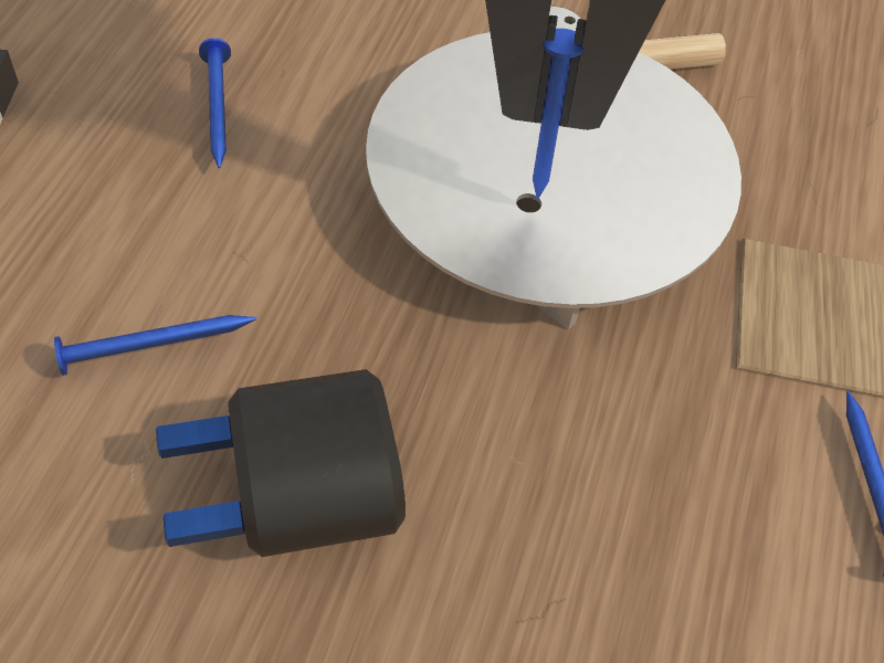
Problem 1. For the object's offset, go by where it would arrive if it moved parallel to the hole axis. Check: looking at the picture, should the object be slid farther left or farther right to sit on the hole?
Farther left
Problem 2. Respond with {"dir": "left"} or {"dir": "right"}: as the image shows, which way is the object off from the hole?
{"dir": "right"}
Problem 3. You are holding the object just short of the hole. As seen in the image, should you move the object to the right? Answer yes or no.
No
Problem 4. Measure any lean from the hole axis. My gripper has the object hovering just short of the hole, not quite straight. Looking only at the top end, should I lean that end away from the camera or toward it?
Toward the camera.
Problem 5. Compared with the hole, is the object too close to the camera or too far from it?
Too close
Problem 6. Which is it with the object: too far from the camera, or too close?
Too close to the camera, 2 mm.
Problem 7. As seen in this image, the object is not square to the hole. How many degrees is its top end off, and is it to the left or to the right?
1.5 degrees, to the left
